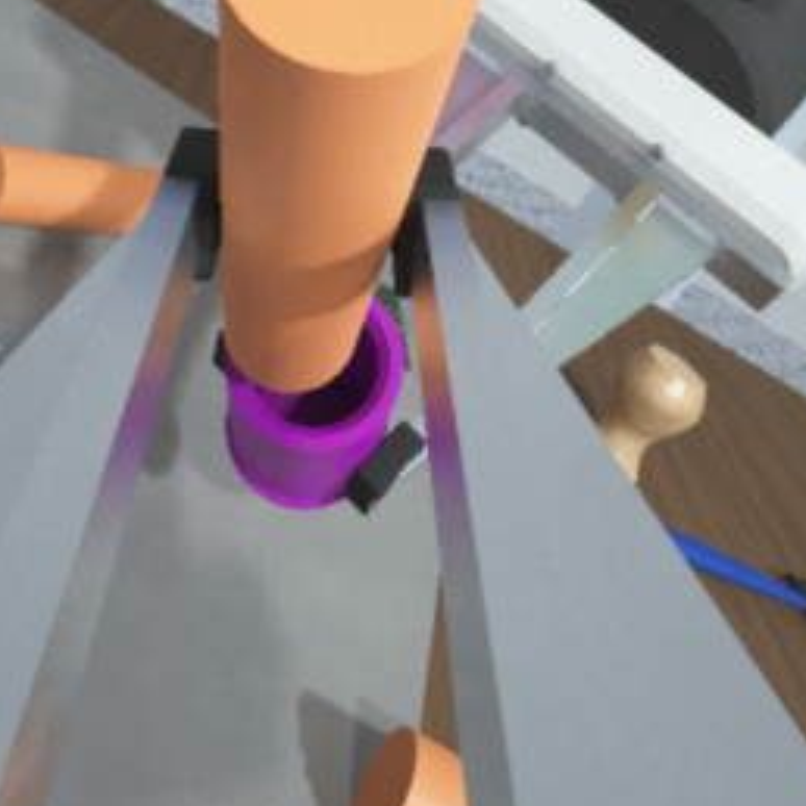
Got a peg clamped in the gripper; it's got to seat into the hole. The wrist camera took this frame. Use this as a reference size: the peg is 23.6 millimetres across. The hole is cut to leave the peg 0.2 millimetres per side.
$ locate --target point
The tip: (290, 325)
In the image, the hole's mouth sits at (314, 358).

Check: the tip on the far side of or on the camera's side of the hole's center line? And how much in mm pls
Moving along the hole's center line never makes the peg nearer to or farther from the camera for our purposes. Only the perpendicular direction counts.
2.7 mm to the far side

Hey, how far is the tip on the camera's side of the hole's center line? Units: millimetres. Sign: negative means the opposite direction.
-2.7

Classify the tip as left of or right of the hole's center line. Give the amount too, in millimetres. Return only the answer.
5.0 mm left

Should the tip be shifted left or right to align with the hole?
Right
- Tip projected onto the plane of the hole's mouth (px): (289, 341)
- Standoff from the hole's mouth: 9.8 mm
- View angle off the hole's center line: 16 degrees

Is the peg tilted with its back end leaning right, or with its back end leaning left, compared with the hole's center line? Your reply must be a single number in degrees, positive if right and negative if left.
2

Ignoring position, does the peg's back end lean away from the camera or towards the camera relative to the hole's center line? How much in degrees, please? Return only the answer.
1 degree towards
